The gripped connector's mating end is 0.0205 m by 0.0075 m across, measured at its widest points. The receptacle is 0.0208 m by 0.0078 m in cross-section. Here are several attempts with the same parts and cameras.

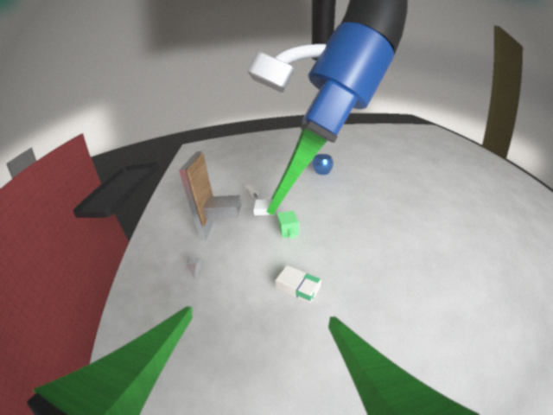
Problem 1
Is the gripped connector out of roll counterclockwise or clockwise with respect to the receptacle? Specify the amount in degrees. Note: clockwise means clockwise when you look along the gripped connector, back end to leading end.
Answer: counterclockwise, 0.4 deg
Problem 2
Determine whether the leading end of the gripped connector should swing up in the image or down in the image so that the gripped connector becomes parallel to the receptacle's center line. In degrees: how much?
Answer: up, 0.5 deg
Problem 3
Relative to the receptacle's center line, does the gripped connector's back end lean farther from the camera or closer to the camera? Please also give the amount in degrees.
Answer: 0.0 deg
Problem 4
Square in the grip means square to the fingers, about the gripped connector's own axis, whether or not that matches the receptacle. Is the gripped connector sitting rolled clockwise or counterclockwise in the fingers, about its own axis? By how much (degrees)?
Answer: counterclockwise, 15.1 deg
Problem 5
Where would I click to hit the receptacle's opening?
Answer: (238, 205)
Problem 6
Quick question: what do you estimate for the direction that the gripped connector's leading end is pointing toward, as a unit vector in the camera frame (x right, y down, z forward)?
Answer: [-1.00, 0.04, 0.07]

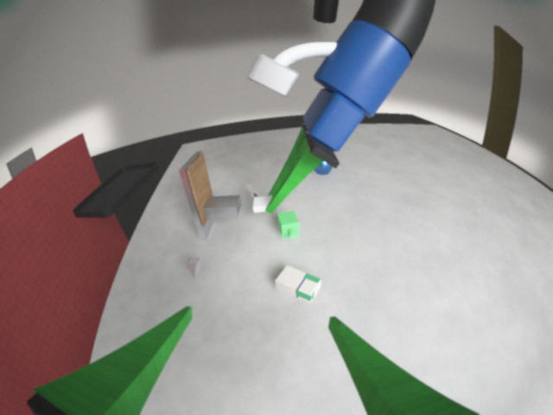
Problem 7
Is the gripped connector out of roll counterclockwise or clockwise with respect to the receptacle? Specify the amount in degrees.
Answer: counterclockwise, 4.3 deg
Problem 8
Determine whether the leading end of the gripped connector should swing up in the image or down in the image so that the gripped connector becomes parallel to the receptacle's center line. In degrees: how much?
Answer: up, 3.9 deg
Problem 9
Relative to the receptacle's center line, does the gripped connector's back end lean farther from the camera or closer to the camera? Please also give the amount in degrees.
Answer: farther, 1.7 deg
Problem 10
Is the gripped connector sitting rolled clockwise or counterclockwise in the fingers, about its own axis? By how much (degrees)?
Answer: counterclockwise, 4.3 deg
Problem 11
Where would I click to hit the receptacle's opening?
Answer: (238, 205)
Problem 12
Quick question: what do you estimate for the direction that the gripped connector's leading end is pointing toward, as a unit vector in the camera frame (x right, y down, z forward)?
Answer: [-0.99, 0.10, 0.04]

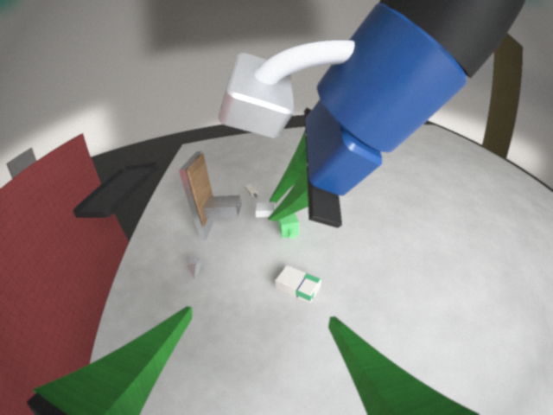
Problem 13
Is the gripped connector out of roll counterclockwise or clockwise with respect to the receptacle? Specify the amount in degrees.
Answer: clockwise, 5.8 deg
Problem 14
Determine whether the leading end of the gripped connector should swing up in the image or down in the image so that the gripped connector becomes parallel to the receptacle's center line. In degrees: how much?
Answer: up, 1.6 deg
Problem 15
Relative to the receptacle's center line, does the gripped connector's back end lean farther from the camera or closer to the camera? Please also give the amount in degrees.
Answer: farther, 3.0 deg
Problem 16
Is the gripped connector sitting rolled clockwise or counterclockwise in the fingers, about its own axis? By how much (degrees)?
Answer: clockwise, 29.7 deg
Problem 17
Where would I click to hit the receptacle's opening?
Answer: (238, 205)
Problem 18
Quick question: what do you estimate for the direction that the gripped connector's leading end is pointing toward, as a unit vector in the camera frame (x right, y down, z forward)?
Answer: [-1.00, 0.06, 0.02]

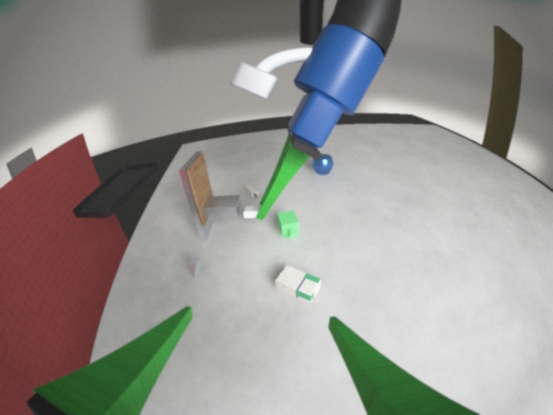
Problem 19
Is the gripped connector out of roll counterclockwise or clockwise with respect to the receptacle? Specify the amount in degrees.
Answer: clockwise, 12.3 deg
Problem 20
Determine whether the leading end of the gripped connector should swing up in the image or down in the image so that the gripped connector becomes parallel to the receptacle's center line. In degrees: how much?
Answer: up, 1.1 deg
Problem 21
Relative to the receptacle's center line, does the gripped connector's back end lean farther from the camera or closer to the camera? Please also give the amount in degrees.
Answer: farther, 1.5 deg
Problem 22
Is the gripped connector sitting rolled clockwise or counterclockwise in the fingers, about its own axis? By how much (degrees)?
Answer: clockwise, 4.4 deg
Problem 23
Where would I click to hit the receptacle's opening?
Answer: (238, 205)
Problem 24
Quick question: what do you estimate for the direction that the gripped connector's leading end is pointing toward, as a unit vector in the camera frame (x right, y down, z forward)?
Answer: [-1.00, 0.05, 0.04]

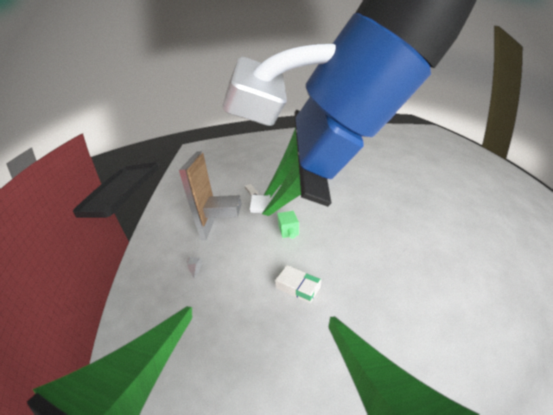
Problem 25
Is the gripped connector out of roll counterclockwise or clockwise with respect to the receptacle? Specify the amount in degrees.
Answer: counterclockwise, 21.5 deg
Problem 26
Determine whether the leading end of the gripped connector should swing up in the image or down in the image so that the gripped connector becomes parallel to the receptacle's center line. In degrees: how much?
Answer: down, 5.3 deg
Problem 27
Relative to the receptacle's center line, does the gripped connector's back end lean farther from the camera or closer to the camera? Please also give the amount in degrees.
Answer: farther, 3.0 deg
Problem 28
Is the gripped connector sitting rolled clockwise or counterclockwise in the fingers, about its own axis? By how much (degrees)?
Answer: counterclockwise, 2.5 deg
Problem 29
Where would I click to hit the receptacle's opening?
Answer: (238, 205)
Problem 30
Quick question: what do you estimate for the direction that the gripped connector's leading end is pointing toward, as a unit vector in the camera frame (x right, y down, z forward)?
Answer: [-1.00, -0.06, 0.02]

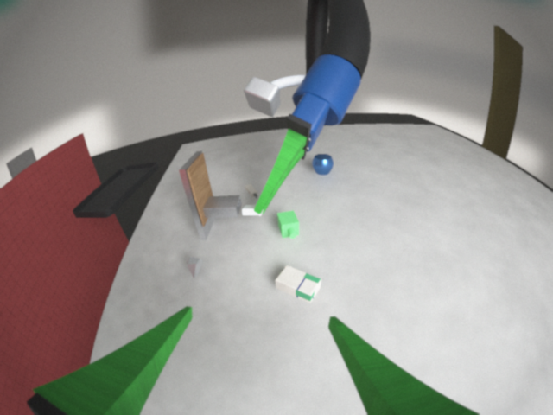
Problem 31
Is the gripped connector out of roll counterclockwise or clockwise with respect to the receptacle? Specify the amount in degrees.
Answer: clockwise, 19.5 deg
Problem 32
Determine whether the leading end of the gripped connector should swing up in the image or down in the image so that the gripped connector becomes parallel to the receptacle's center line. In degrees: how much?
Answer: down, 1.4 deg
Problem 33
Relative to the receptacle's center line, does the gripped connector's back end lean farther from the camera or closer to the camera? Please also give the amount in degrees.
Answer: closer, 0.3 deg
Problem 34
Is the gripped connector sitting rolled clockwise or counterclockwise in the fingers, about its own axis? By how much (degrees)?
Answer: counterclockwise, 16.8 deg
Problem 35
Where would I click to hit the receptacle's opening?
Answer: (238, 205)
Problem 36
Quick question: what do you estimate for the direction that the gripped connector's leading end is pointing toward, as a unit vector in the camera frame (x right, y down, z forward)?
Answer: [-1.00, 0.01, 0.08]

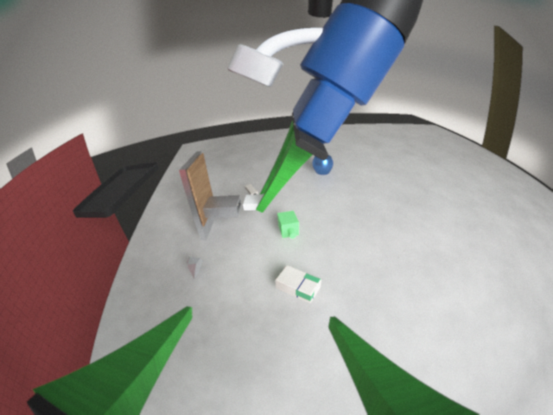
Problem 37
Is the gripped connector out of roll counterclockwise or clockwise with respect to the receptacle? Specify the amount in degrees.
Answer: 0.0 deg
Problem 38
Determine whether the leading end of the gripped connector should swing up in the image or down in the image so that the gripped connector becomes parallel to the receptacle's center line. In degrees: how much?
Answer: down, 0.3 deg
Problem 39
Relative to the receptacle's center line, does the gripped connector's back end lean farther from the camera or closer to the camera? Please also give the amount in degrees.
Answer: farther, 0.4 deg
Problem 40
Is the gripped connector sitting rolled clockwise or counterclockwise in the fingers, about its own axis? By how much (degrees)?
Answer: 0.0 deg
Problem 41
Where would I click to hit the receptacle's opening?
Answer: (238, 205)
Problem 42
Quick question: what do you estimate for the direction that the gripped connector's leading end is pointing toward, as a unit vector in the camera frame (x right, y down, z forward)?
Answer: [-1.00, 0.03, 0.06]

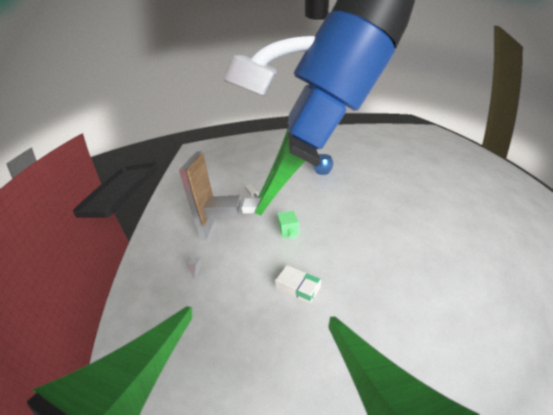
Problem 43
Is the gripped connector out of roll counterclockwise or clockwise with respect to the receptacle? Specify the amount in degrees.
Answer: 0.0 deg
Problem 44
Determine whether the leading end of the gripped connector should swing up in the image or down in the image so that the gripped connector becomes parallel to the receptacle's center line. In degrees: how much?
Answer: 0.0 deg
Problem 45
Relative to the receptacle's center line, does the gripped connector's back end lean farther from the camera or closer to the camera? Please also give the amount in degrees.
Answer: 0.0 deg
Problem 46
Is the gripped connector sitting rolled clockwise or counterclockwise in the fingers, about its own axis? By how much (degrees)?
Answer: 0.0 deg
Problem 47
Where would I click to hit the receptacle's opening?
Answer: (238, 205)
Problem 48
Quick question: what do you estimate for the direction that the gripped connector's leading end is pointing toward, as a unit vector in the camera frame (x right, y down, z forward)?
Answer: [-1.00, 0.03, 0.07]
